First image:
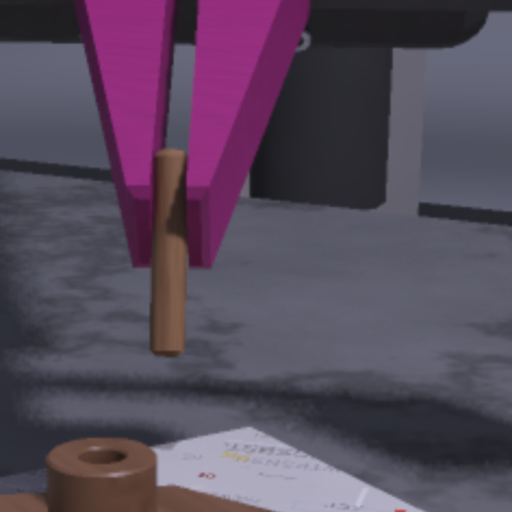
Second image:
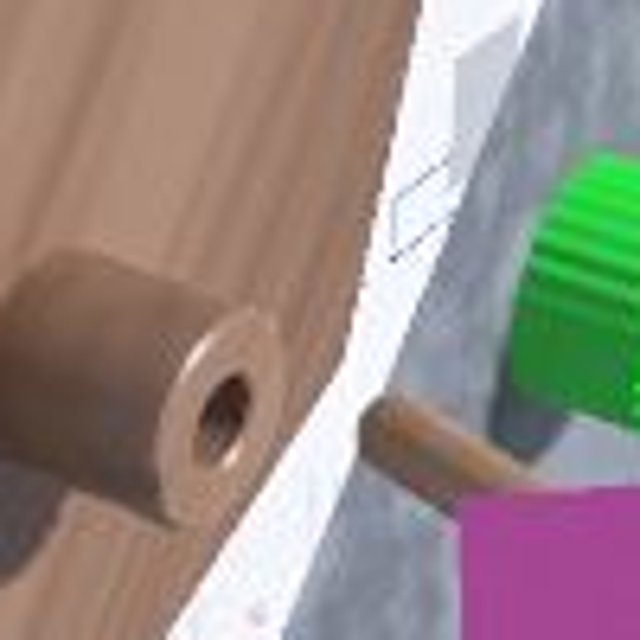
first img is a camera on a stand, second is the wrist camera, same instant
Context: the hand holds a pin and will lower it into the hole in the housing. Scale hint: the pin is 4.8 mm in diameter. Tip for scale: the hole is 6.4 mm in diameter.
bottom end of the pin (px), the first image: (166, 356)
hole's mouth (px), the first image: (101, 454)
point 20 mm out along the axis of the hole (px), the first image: (100, 310)
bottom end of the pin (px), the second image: (374, 419)
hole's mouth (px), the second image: (224, 425)
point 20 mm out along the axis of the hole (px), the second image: (498, 532)
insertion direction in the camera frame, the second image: [-0.81, -0.36, 0.46]
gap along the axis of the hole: 13 mm
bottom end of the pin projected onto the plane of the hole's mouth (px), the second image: (187, 348)
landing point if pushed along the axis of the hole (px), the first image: (166, 451)
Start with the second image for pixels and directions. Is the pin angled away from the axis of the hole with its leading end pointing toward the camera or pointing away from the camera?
away
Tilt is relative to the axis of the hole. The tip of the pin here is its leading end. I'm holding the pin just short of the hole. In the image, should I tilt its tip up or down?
Down
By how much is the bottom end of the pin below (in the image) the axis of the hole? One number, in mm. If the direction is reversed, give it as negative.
-4
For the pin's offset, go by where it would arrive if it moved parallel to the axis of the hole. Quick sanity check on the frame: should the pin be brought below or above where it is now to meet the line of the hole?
Below
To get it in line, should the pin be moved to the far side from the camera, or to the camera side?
To the far side from the camera, 8 mm.
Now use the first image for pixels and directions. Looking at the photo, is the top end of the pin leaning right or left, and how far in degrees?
Right, 1.6°
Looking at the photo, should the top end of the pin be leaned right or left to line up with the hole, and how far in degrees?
Left, 1.6°
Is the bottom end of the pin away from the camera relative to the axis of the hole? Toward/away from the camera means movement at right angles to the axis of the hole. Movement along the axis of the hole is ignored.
yes
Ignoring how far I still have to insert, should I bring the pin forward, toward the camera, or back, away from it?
I should bring it forward.
